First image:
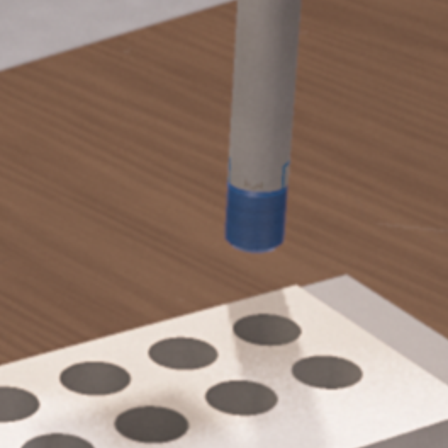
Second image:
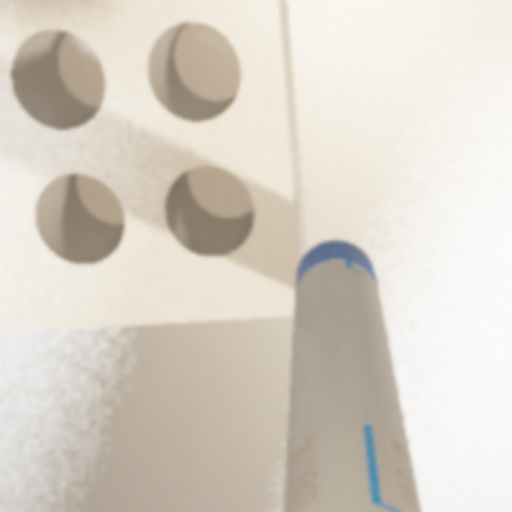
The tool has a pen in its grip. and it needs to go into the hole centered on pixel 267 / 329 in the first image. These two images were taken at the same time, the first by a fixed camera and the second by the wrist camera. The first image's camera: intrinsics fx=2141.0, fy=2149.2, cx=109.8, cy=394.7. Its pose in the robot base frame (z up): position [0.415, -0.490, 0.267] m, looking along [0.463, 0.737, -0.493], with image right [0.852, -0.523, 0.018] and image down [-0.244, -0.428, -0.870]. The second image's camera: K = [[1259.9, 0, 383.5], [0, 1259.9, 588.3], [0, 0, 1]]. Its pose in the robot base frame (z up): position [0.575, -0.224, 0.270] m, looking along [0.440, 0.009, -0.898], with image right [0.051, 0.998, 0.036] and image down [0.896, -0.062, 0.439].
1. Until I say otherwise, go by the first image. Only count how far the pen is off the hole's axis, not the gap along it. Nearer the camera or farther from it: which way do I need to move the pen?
Nearer the camera.
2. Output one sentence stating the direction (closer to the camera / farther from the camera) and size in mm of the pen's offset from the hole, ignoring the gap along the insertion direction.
The pen is 17.0 mm farther from the camera.
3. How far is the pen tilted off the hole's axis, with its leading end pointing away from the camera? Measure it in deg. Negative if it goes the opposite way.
-1
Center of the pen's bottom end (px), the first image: [254, 242]
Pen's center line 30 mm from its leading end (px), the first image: [264, 72]
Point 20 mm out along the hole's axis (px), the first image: [273, 217]
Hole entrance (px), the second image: [209, 212]
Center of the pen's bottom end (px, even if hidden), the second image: [335, 279]
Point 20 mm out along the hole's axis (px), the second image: [193, 242]
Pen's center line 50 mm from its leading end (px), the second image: [345, 412]
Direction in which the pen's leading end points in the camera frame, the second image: [-0.05, -0.46, 0.89]
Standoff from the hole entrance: 7.4 mm
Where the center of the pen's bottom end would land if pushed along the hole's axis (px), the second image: [335, 266]
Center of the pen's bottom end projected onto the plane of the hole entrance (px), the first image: [251, 282]
